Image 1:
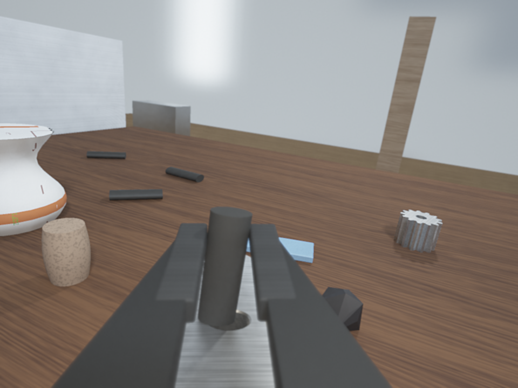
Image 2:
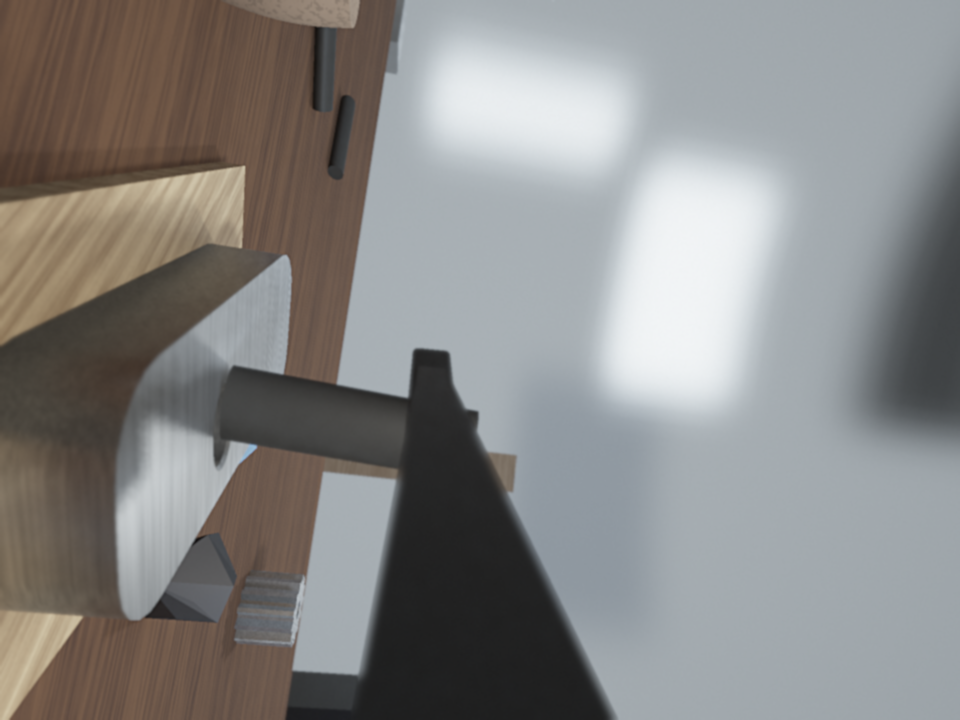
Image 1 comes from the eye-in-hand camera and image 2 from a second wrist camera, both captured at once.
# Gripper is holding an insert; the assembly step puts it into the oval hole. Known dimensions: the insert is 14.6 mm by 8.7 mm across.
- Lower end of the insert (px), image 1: (216, 318)
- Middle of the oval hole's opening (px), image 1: (228, 319)
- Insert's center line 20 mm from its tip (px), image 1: (222, 274)
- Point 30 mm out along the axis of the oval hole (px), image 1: (233, 252)
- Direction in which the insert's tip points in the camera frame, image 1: [-0.16, 0.94, 0.32]
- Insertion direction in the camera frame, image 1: [-0.09, 0.94, 0.33]
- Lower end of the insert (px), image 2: (228, 402)
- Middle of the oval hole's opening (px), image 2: (223, 425)
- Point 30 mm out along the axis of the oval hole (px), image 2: (387, 444)
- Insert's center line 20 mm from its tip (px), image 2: (338, 422)
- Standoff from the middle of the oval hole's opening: 0.0006 m
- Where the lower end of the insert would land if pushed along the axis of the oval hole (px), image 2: (224, 402)
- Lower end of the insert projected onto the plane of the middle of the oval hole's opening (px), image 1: (216, 319)

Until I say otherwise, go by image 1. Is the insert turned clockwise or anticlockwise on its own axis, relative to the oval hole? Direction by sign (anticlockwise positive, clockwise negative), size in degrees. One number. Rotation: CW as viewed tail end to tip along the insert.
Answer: -1

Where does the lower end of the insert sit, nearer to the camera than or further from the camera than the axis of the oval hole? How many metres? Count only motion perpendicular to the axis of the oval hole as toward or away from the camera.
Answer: 0.0002 m nearer

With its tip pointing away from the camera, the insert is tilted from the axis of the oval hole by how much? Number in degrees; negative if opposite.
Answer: 0

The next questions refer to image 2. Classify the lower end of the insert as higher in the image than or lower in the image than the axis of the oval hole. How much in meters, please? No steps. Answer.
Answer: 0.0042 m higher

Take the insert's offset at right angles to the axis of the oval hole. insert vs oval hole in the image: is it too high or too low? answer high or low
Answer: high
